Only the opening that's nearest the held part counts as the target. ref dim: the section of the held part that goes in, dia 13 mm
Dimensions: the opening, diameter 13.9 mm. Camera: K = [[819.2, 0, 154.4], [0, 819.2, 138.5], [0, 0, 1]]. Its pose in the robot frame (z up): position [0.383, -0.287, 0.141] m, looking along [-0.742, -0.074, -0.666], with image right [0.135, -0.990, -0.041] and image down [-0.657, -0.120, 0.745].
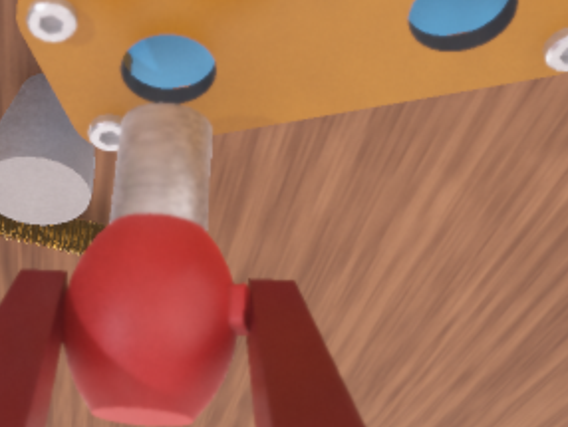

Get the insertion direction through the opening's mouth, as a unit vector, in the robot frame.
[0.00, 0.00, -1.00]
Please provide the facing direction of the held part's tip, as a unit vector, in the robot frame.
[0.25, -0.01, -0.97]
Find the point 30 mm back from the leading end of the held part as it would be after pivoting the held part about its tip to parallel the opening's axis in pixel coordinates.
(158, 311)
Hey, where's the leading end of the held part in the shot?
(166, 124)
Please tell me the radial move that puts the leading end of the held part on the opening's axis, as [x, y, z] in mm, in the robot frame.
[3.5, 0.5, 0.0]
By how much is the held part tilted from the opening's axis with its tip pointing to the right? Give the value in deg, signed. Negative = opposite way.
+2
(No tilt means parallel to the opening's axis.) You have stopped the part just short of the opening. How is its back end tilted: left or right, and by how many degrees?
Left, 2°
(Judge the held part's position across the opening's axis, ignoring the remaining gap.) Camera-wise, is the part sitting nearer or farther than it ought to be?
farther
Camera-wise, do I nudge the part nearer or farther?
nearer
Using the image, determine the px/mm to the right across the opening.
6.9
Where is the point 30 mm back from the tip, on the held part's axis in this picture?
(149, 334)
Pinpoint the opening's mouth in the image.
(168, 71)
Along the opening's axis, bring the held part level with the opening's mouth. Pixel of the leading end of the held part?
(168, 88)
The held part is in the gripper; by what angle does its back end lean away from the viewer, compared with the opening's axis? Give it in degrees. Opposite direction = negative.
+14
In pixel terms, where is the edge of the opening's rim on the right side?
(216, 73)
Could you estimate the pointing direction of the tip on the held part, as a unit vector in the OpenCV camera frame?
[0.08, -0.88, 0.46]
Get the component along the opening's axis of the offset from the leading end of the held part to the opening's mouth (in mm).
7.3 mm
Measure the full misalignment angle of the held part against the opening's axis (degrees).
14°
